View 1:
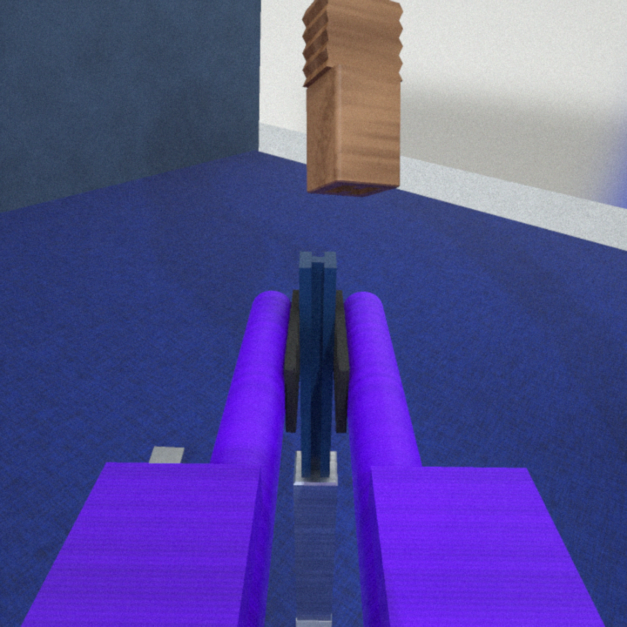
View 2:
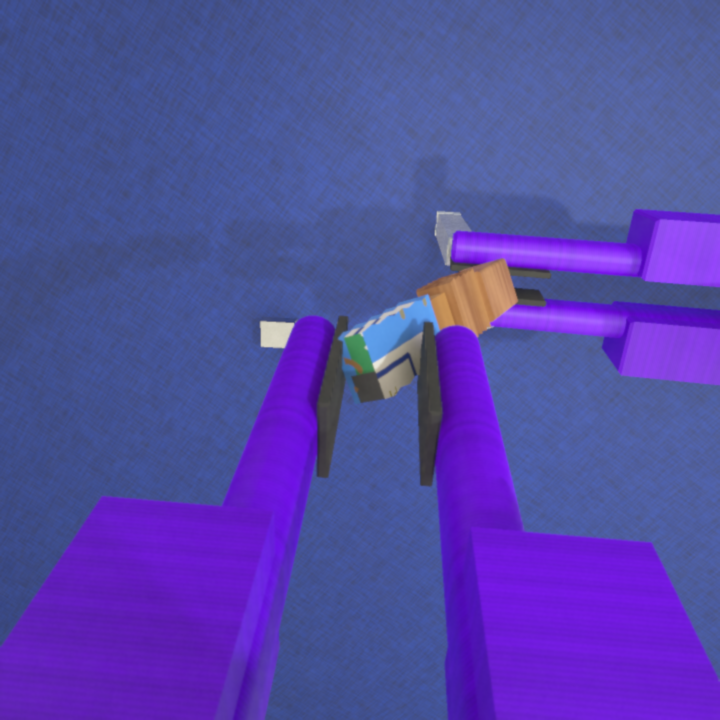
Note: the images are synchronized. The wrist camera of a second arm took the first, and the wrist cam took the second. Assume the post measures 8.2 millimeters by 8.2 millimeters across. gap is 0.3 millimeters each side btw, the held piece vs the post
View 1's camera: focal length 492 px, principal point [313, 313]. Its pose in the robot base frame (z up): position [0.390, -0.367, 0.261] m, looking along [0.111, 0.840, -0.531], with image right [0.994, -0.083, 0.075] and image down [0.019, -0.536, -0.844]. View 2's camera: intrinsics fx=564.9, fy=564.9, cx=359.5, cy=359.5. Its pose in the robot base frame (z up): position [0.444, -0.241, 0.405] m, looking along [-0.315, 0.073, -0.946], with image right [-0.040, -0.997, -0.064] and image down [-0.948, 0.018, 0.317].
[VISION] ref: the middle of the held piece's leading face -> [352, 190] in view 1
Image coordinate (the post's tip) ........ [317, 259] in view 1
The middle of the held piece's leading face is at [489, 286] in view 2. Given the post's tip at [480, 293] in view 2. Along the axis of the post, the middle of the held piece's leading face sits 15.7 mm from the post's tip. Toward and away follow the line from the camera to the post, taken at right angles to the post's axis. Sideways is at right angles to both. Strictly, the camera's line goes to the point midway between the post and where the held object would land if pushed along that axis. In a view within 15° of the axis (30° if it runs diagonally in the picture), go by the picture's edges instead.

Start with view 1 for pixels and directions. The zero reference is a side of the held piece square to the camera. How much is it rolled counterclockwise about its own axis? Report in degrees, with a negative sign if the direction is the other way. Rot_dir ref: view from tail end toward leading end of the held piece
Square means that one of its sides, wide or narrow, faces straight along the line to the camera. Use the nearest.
+30
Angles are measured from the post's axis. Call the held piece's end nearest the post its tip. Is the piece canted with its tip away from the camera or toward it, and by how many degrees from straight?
Tip toward the camera, 28°
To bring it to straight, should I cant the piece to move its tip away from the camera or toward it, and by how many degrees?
Tip away from the camera, 28°
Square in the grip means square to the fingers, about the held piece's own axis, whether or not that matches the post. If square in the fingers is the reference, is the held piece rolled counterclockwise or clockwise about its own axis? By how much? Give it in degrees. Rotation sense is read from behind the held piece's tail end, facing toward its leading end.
Counterclockwise, 26°
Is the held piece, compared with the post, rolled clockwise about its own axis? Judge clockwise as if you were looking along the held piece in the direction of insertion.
No
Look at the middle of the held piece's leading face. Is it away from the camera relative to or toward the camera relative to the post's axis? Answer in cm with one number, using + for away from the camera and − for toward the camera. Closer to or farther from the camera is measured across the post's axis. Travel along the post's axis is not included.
+0.05
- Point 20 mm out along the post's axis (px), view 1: [318, 169]
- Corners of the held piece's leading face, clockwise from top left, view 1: [305, 193], [337, 181], [402, 186], [364, 197]
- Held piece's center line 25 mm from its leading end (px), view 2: [458, 305]
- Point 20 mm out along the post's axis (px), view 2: [489, 311]
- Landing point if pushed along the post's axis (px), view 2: [482, 273]
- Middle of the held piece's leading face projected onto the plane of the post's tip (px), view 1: [348, 259]
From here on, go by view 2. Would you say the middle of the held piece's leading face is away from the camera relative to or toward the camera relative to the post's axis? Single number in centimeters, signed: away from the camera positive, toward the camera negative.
-0.59
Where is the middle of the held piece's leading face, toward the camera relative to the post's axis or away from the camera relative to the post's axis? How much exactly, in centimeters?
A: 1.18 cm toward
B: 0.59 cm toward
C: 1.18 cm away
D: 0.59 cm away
B
